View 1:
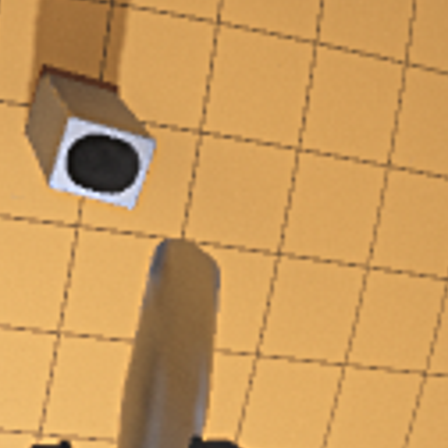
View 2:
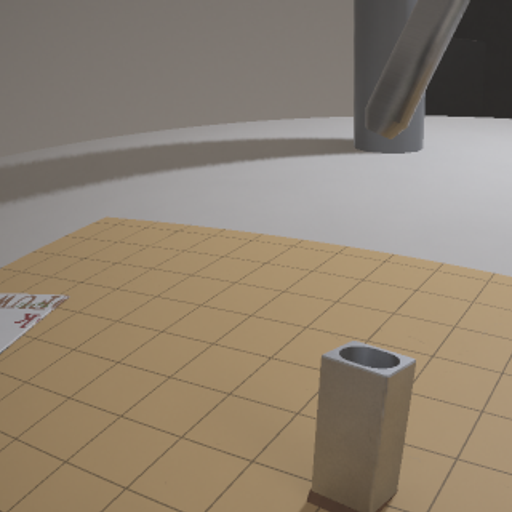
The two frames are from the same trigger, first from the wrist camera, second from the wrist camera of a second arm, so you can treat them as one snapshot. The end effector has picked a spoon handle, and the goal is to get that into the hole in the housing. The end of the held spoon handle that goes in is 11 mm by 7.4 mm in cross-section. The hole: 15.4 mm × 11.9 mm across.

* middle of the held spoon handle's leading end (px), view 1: (187, 255)
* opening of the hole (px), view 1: (103, 164)
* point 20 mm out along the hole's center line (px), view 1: (123, 197)
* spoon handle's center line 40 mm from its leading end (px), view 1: (165, 403)
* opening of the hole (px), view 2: (369, 356)
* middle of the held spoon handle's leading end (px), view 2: (378, 133)
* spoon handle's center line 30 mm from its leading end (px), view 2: (436, 14)
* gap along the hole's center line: 53 mm
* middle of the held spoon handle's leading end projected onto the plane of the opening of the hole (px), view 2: (355, 358)
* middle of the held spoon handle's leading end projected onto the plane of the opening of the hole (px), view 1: (117, 151)
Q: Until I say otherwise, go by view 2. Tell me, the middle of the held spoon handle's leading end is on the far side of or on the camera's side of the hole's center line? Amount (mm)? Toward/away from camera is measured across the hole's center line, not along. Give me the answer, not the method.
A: camera's side, 2 mm
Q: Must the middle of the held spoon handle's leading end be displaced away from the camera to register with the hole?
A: yes
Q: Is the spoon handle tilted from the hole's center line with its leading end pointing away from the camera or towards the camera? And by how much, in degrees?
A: 0°
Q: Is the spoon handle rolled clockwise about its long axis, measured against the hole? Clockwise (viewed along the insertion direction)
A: yes
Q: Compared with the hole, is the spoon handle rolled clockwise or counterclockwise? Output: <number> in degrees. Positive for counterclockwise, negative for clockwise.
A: -15
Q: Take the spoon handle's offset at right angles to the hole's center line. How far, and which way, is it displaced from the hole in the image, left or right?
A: 3 mm left
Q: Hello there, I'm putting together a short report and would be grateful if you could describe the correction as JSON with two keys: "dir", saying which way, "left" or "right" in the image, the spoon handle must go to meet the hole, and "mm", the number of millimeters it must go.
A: {"dir": "right", "mm": 3}
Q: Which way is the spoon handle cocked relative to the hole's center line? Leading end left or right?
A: left
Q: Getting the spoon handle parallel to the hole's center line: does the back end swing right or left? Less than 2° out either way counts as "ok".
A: left
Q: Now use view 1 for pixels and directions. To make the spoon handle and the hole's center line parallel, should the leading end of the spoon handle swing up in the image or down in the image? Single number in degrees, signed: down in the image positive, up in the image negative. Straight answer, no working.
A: 4
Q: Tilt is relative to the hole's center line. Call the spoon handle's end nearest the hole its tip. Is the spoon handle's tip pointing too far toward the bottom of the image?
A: No
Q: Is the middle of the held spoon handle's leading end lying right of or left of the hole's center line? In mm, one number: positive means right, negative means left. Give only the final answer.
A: 3
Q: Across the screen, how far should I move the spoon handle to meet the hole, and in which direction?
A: 3 mm to the left
